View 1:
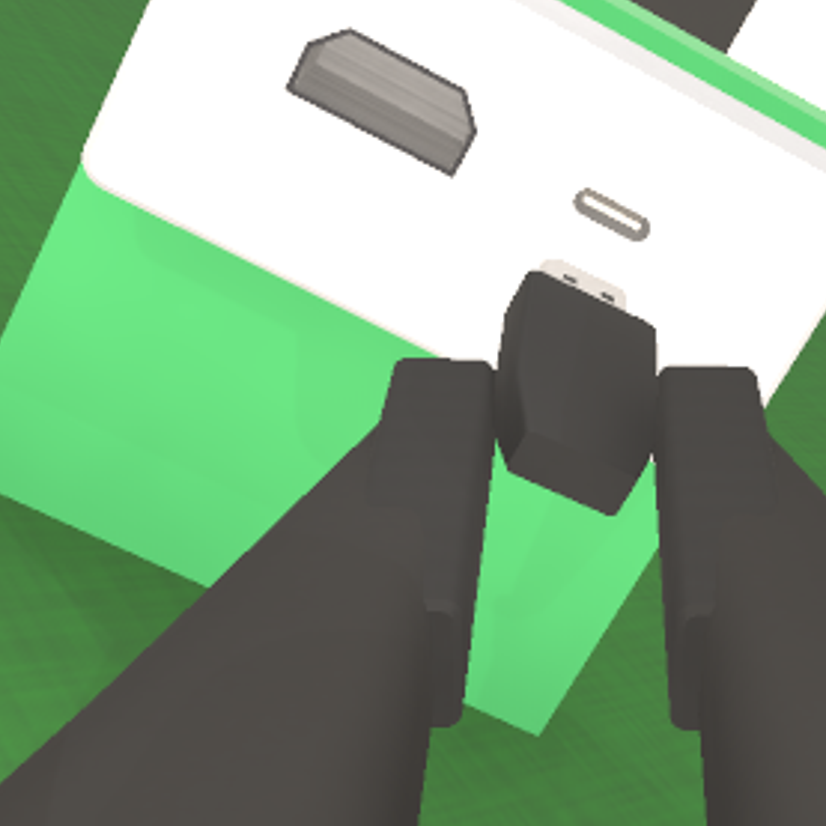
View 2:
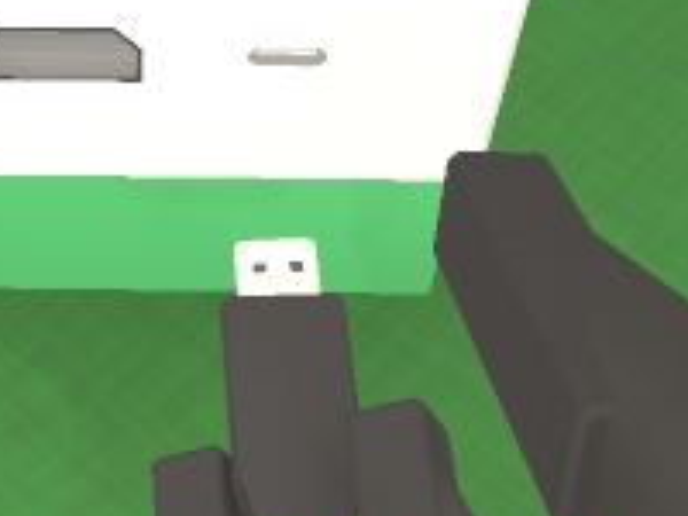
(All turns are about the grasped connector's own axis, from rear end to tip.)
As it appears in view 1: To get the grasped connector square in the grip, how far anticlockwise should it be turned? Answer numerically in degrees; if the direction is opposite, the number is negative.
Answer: 26
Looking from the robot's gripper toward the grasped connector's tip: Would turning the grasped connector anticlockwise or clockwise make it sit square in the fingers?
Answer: anticlockwise
